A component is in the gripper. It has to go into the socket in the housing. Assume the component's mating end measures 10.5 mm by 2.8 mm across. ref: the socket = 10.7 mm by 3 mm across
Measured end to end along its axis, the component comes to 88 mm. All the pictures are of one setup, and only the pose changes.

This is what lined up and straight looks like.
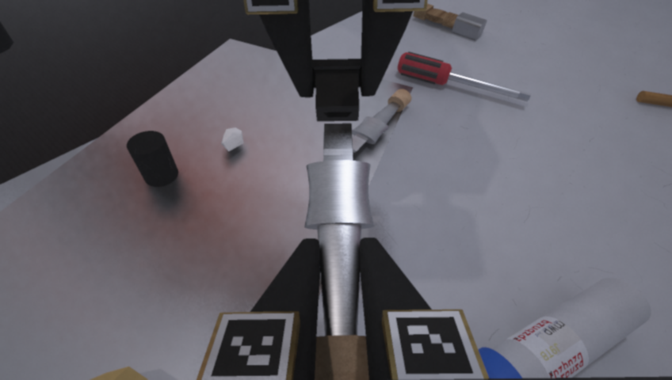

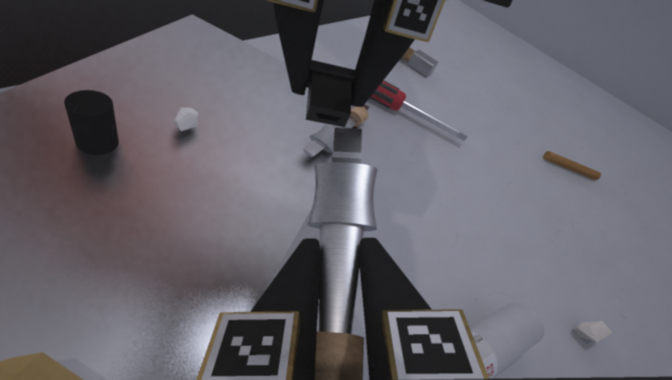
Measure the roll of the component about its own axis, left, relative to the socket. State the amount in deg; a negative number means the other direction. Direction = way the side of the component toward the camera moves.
16
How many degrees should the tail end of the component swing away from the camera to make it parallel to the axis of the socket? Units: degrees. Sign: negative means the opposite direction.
2
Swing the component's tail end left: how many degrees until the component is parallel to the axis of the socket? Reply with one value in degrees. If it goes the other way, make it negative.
-2
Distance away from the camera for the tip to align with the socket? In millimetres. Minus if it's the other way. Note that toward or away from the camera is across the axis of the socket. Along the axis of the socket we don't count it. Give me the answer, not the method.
1
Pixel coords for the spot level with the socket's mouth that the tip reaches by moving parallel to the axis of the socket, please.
(348, 116)

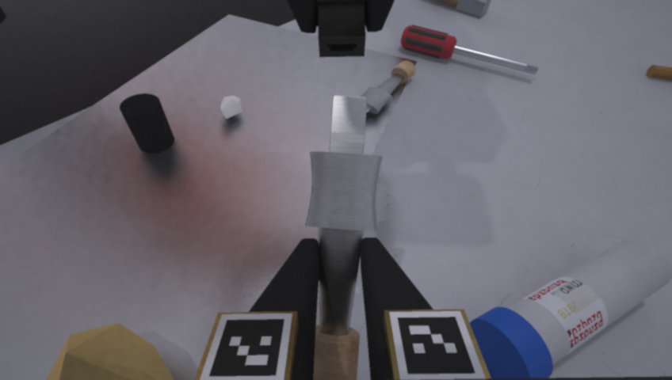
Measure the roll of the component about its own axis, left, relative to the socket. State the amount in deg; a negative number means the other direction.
0
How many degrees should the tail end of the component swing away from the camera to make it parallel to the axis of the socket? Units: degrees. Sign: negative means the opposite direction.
-27
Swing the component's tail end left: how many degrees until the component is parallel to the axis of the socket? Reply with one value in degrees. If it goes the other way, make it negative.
-6
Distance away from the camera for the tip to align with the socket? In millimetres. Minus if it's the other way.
4
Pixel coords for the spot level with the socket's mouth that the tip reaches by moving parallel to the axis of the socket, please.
(347, 37)

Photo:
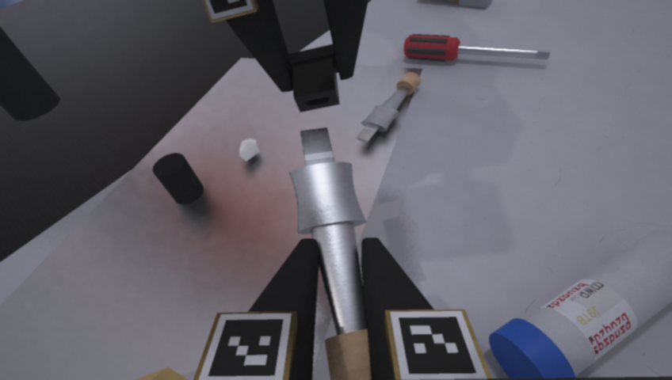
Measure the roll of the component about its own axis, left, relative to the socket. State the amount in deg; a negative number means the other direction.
-13
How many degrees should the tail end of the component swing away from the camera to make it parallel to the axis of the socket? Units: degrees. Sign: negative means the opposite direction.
2
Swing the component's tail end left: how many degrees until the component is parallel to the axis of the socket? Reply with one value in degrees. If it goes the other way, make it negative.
6
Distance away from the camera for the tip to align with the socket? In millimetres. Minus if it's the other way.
-3
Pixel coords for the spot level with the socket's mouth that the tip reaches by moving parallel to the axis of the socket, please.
(312, 107)

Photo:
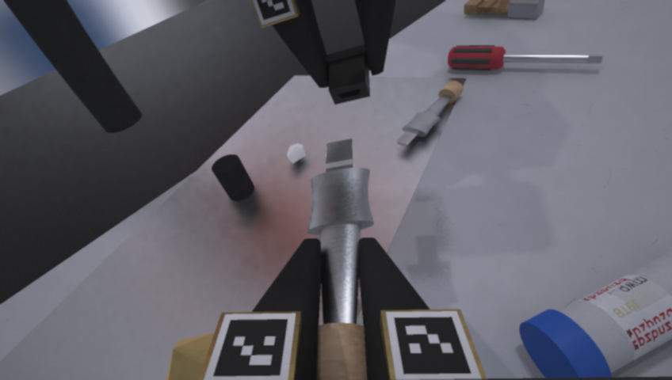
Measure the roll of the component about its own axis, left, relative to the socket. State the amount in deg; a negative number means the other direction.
-3
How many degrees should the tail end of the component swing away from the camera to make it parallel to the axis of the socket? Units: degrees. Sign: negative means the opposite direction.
7
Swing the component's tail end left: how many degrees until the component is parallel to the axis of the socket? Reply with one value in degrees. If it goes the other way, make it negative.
1
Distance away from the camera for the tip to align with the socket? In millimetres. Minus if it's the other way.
-3
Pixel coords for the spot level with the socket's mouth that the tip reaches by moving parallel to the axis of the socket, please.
(340, 98)

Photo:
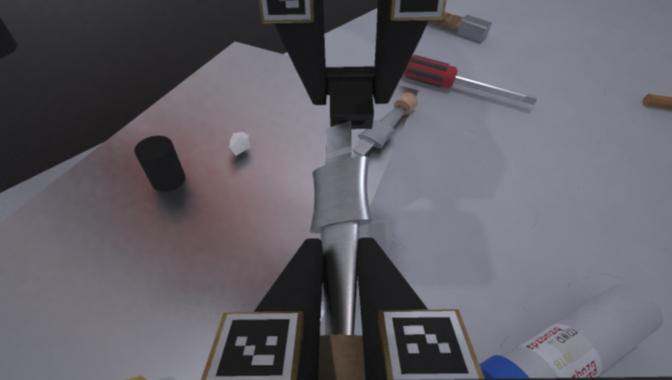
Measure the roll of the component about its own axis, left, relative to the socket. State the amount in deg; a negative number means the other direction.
28
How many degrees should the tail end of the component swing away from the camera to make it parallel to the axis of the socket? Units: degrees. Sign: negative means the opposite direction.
1
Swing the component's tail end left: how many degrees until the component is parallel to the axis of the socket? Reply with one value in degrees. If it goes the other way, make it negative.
-1
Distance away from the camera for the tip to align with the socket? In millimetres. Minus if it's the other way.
0
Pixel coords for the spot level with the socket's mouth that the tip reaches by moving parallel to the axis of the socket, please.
(339, 122)

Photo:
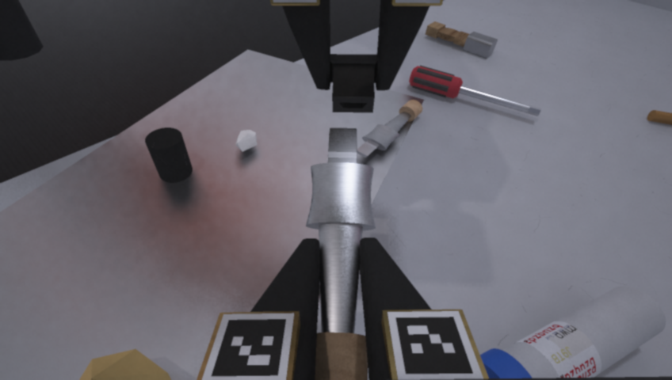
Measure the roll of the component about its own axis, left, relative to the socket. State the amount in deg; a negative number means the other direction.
-1
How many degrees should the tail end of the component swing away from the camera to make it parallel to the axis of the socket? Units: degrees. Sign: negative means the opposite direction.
0
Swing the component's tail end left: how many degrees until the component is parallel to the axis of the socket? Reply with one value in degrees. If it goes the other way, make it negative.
0
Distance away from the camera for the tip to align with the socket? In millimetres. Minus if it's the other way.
-2
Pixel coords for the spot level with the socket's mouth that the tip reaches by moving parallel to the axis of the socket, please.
(343, 108)

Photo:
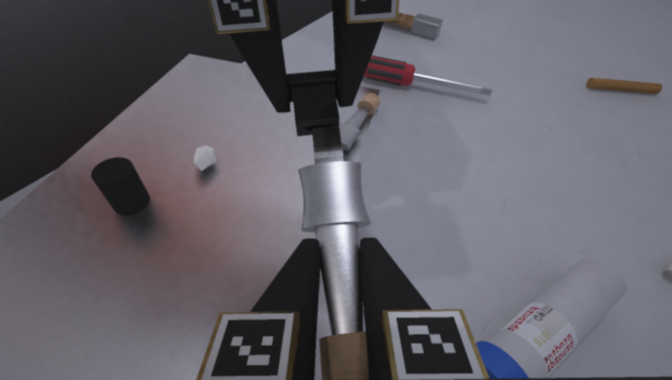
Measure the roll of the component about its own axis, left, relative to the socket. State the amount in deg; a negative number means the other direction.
2
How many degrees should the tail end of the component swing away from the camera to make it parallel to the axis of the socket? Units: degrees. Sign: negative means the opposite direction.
2
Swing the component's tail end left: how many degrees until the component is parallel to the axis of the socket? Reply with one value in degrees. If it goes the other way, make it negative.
-2
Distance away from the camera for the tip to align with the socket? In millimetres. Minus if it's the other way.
-1
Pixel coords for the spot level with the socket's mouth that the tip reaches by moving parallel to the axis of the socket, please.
(325, 128)
